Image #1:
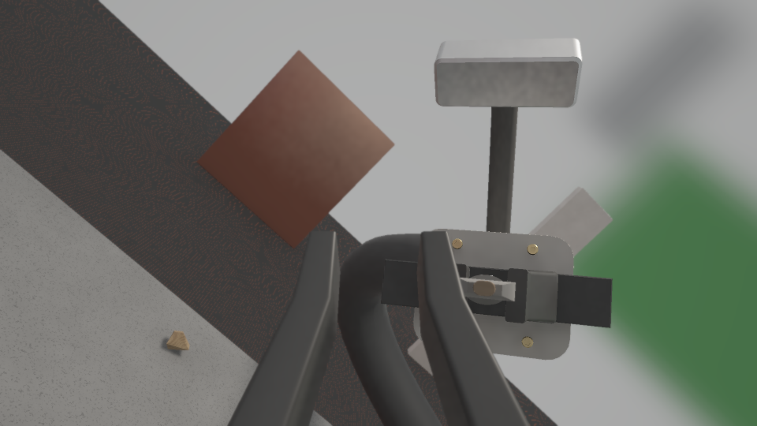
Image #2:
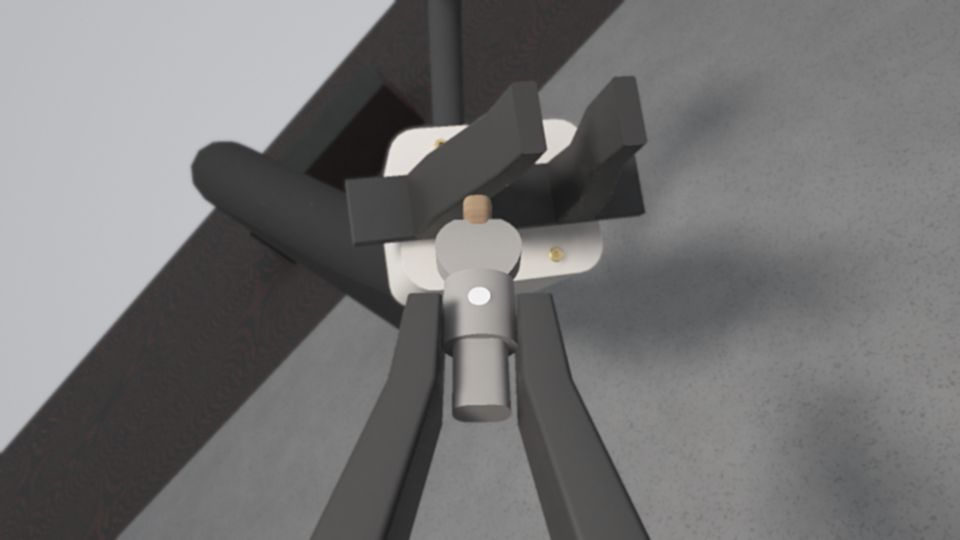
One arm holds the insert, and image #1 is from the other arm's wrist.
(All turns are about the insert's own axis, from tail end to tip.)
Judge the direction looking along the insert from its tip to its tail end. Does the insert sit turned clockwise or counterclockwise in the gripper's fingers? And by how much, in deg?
0 degrees
